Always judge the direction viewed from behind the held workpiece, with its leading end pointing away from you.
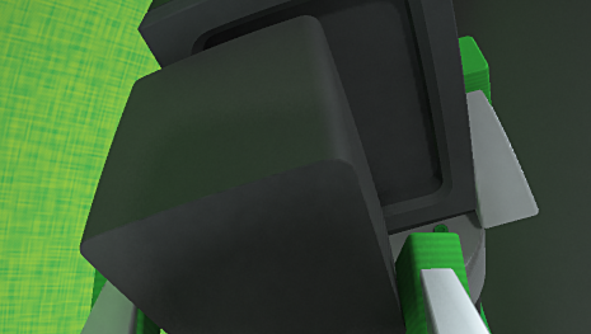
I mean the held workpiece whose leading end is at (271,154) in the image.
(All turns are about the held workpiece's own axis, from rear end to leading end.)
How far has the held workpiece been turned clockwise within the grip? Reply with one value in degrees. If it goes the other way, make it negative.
-19.7
